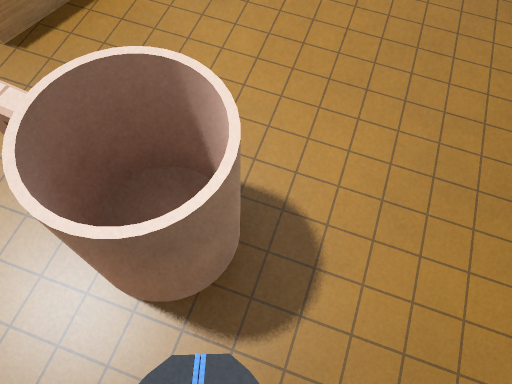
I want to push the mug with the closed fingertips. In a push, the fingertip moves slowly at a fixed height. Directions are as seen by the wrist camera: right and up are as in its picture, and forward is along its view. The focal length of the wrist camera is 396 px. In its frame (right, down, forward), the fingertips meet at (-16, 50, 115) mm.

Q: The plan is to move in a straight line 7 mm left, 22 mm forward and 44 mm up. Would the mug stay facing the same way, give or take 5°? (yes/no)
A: no

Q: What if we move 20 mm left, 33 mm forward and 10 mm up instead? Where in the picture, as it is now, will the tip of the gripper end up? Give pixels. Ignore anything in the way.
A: (159, 299)

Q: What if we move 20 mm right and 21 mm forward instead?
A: (267, 336)

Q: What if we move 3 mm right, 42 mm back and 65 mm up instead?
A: (185, 112)

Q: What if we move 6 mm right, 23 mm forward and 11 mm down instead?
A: (227, 366)
